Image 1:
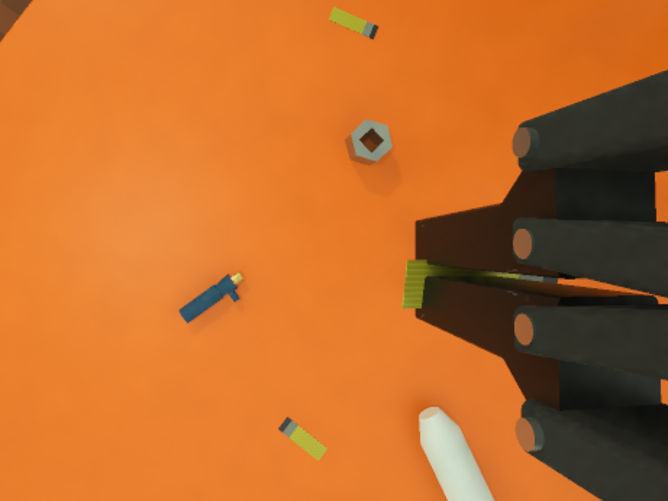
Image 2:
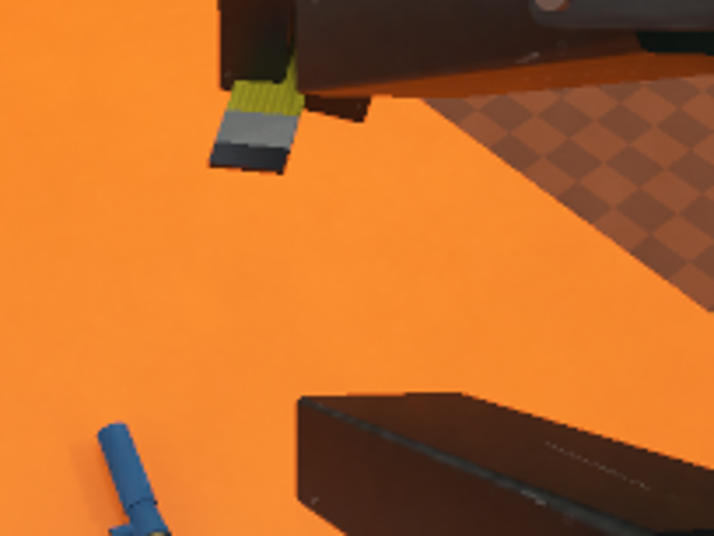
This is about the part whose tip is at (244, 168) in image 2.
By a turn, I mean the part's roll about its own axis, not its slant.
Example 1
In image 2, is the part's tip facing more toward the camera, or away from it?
Toward

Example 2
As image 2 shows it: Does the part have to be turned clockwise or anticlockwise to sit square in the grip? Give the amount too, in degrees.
14 degrees clockwise

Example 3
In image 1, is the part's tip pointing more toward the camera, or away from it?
Away

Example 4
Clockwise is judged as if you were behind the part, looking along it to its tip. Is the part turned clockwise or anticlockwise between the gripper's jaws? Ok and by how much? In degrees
14 degrees clockwise

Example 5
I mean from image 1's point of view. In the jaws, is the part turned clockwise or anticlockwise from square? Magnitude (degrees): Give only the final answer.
14 degrees clockwise

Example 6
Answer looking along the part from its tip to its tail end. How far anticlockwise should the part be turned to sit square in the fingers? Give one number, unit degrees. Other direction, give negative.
-14
